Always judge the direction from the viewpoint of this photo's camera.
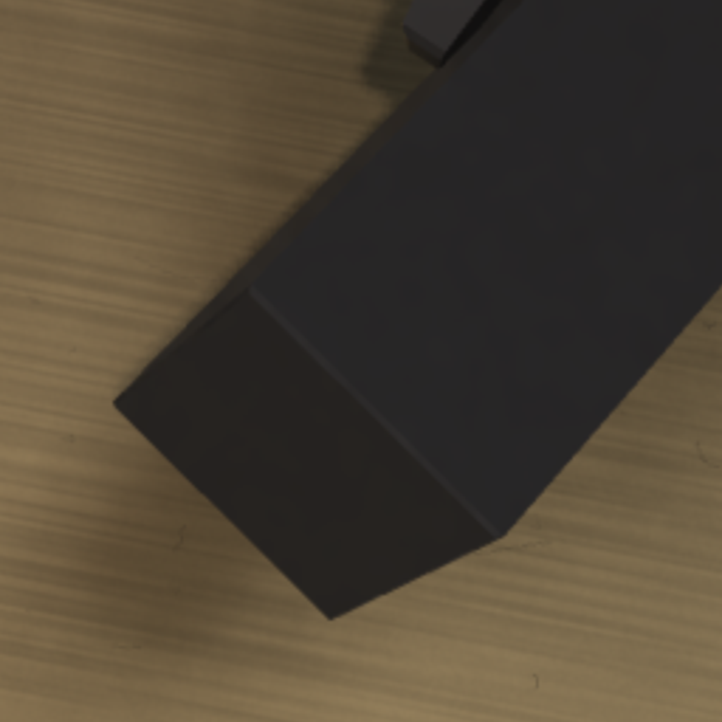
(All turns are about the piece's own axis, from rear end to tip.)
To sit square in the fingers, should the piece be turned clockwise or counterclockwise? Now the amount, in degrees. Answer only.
16° counterclockwise
